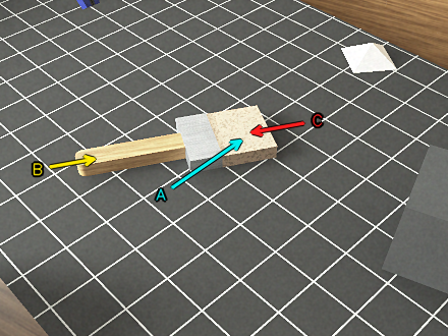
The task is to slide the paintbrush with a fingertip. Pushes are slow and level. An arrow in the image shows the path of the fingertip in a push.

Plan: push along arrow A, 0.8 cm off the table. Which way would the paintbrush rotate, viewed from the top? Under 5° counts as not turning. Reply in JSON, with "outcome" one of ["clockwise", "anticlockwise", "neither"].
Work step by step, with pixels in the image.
The push goes from [172, 187] to [240, 140].
In the image, it goes mostly right.
The center of mass is at [193, 143].
The push's line passes below the center of mass.
Pushing right, below the center of mass, turns it counterclockwise.
Answer: {"outcome": "anticlockwise"}
